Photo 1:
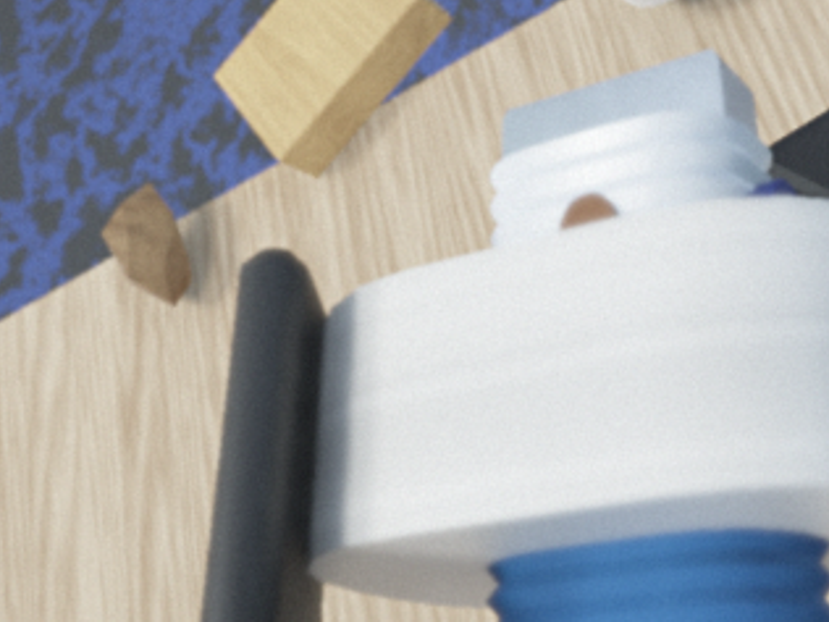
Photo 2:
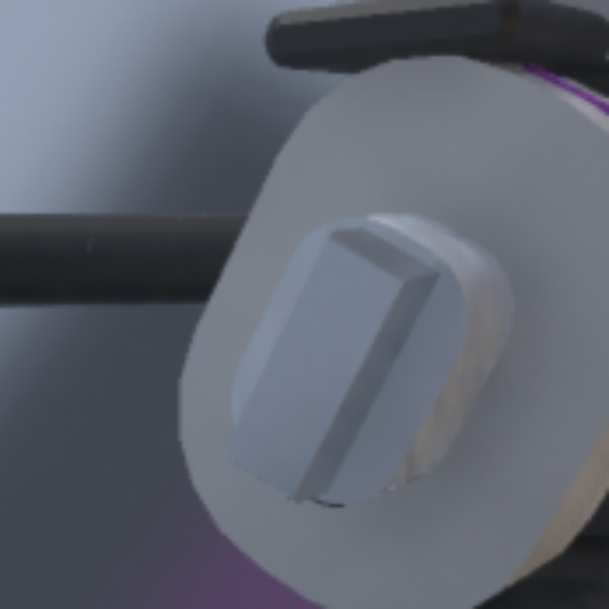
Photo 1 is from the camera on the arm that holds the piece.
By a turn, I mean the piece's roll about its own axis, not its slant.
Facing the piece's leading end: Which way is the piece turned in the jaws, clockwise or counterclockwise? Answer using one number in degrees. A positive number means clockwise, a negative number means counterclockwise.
31
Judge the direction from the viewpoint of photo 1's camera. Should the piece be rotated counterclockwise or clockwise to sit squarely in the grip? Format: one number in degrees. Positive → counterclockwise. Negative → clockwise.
-31
